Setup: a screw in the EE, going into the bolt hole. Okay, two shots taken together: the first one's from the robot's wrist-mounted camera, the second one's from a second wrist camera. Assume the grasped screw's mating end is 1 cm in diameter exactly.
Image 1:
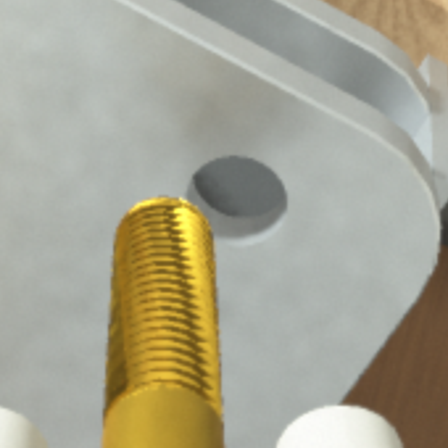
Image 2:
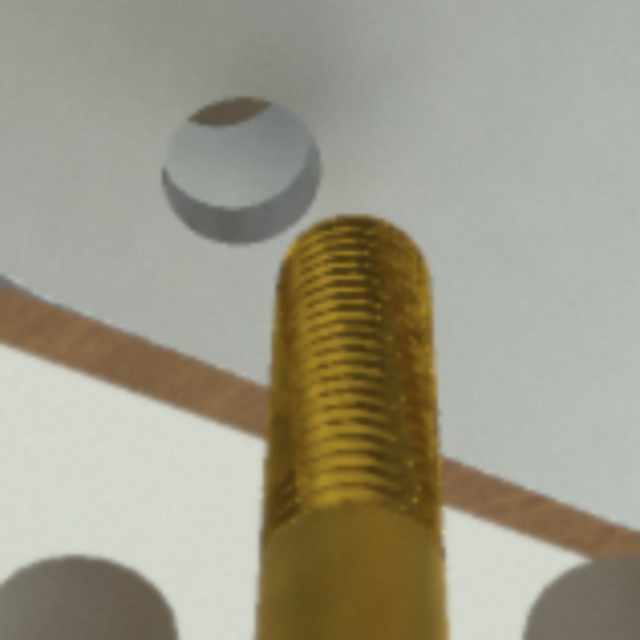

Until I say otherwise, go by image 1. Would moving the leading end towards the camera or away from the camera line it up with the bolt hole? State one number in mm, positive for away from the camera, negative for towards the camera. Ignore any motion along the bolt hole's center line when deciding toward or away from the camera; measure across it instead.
+1
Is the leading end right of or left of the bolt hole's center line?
left
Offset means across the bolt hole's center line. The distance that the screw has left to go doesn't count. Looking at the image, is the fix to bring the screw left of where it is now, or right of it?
The fix is to bring it right.
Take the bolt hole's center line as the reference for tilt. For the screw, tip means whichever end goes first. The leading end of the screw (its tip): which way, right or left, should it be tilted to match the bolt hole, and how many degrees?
Right, 7°
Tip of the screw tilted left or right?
Left
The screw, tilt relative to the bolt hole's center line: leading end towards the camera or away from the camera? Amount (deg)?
3° away
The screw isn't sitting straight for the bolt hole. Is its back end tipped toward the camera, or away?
Toward
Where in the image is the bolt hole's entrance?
[236, 201]
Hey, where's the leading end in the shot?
[164, 239]
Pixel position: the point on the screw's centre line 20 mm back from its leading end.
[163, 347]
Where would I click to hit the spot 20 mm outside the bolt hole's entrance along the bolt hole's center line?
[217, 301]
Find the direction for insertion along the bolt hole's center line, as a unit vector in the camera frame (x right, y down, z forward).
[0.13, -0.48, 0.87]
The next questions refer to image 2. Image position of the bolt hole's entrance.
[241, 172]
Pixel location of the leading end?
[353, 279]
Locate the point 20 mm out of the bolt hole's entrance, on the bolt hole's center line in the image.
[269, 302]
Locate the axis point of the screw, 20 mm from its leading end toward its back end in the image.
[352, 444]
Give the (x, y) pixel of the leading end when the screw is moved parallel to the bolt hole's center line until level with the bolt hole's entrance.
[330, 198]
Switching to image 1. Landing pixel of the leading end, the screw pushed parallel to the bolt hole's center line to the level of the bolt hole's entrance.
[179, 179]
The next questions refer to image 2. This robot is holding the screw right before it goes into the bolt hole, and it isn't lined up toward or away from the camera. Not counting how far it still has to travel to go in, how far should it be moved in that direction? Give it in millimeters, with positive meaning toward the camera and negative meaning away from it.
+4 mm
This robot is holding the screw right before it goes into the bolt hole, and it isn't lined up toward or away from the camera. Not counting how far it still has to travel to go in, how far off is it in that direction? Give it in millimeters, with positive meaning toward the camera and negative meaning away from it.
-4 mm
